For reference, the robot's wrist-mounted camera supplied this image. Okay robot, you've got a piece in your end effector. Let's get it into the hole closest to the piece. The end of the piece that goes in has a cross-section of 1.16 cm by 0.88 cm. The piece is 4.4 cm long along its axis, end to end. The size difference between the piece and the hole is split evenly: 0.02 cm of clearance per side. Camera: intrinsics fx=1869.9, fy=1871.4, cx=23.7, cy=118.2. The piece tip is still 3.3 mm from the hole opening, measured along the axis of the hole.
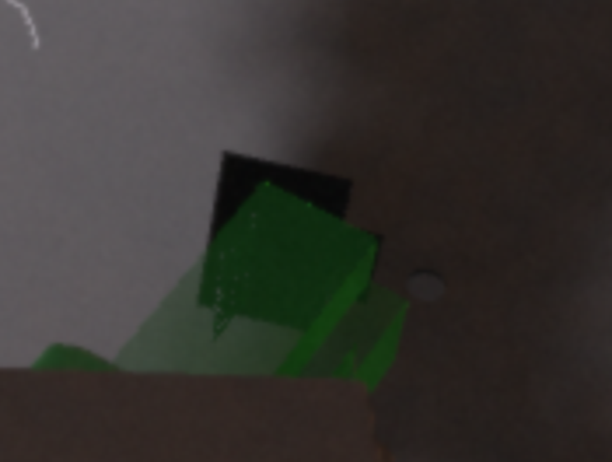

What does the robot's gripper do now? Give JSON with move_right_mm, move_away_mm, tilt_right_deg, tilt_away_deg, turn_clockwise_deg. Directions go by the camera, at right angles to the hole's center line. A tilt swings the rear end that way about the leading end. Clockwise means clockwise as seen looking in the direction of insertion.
{"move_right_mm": -2.4, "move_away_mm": 1.5, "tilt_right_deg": 19, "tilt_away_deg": -6, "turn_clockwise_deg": 1}
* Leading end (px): (310, 279)
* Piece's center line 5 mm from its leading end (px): (261, 341)
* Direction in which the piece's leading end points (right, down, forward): [0.58, -0.58, 0.57]
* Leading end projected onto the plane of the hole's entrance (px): (320, 237)
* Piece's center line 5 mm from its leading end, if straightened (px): (294, 346)
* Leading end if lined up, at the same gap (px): (260, 286)
